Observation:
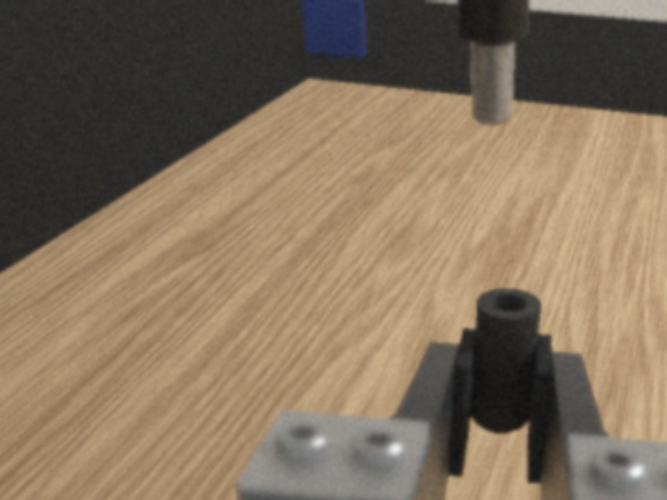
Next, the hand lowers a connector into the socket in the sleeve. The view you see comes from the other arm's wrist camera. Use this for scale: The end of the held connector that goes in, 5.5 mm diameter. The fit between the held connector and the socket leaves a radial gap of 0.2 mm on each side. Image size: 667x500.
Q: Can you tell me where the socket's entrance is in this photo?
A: [509, 303]
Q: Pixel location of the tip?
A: [491, 120]
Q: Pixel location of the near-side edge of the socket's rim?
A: [508, 311]
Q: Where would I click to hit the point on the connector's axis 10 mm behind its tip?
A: [492, 41]
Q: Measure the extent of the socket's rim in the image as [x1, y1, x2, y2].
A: [491, 294, 527, 312]
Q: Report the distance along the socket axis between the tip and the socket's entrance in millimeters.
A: 30 mm
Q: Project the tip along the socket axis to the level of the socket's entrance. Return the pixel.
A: [480, 314]
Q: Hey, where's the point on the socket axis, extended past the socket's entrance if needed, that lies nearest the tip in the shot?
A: [525, 113]
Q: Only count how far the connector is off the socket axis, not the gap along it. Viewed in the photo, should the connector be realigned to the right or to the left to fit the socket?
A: Right
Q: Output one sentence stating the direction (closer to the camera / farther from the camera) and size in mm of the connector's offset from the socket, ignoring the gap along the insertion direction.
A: The connector is 4 mm closer to the camera.
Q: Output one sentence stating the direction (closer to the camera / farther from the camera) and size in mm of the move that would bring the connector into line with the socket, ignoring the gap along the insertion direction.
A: Move it 4 mm farther from the camera.
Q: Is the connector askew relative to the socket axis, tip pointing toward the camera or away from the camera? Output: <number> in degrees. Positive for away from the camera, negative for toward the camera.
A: 4
